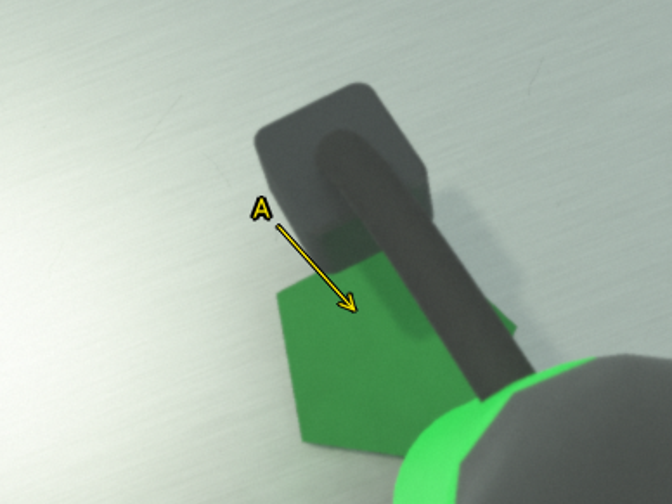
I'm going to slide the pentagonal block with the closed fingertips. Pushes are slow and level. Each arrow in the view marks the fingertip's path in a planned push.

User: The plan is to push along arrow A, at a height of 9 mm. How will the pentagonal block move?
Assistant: It slides along with almost no turn.
